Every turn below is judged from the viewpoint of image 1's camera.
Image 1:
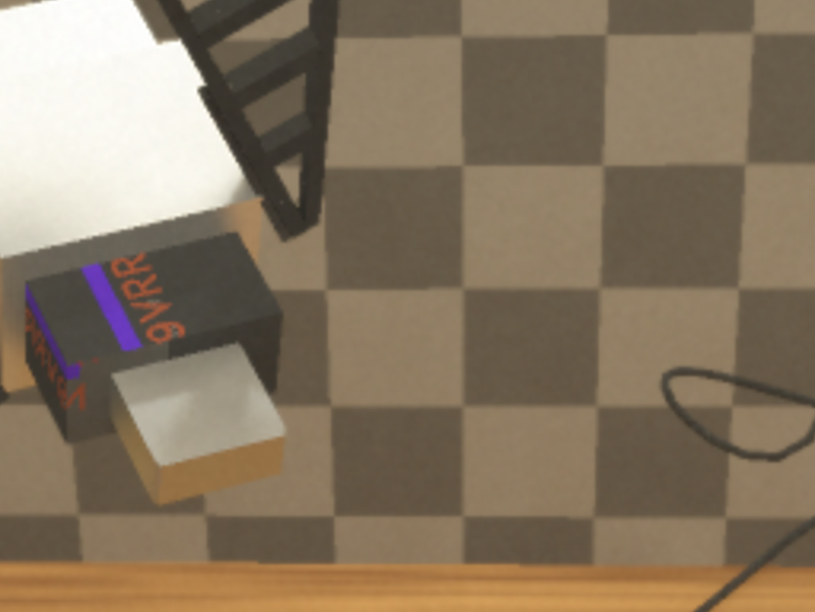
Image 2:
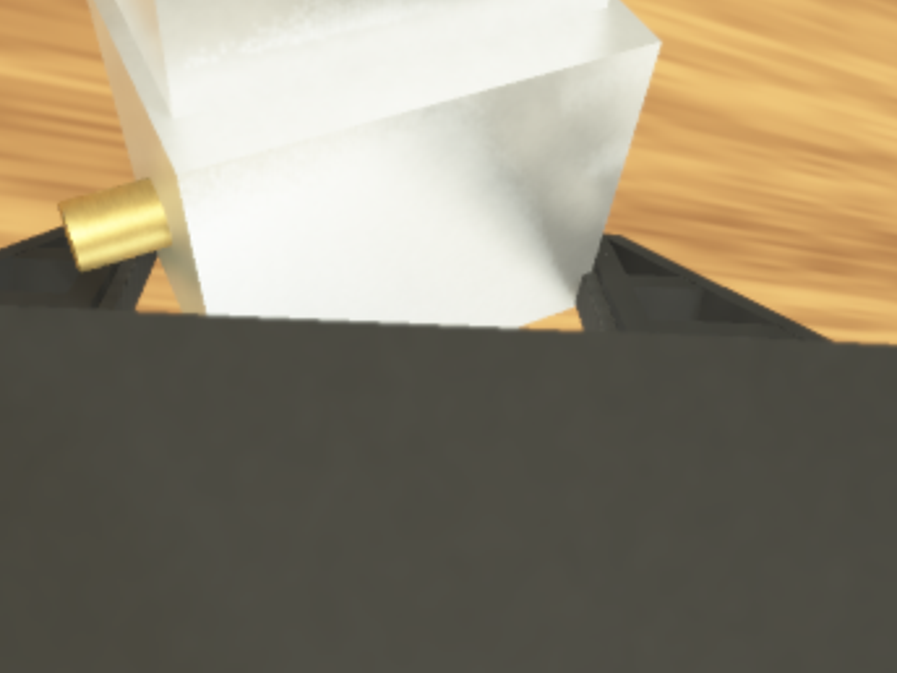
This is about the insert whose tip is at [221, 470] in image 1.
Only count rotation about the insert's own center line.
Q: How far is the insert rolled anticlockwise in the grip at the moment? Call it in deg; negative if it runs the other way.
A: -25.5
